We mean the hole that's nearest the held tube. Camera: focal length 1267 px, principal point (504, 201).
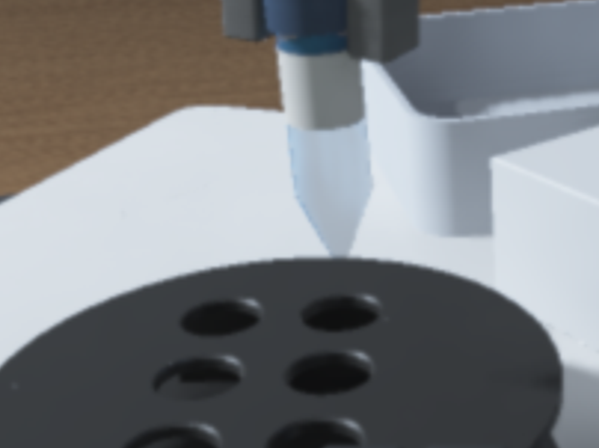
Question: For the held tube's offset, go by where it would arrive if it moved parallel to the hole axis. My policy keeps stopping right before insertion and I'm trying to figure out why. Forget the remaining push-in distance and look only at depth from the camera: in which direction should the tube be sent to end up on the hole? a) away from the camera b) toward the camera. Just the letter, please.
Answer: a
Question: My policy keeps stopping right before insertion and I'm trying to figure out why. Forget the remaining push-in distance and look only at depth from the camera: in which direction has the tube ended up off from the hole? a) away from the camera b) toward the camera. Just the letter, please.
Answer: b
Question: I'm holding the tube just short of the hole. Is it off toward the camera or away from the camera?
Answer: It's off toward the camera.
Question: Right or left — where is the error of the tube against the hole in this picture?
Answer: Right
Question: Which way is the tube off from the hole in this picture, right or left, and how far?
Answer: Right, 4 mm
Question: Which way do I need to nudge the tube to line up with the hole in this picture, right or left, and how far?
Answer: Left, 4 mm
